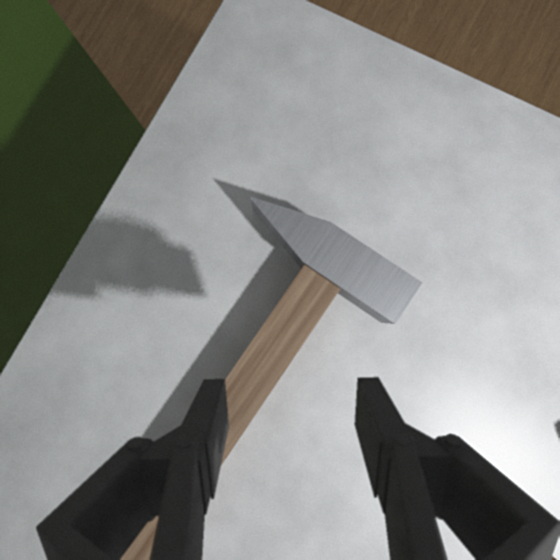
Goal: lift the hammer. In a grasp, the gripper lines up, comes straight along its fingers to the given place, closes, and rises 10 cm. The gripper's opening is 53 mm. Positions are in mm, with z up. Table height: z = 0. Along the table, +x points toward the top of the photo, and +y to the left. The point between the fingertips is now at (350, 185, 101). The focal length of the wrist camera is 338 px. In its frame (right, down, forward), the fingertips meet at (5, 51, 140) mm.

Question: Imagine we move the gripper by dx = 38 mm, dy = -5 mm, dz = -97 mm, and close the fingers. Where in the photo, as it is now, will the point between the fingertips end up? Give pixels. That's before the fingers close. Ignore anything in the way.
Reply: (296, 312)

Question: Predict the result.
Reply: A finger hits the hammer on the way in.
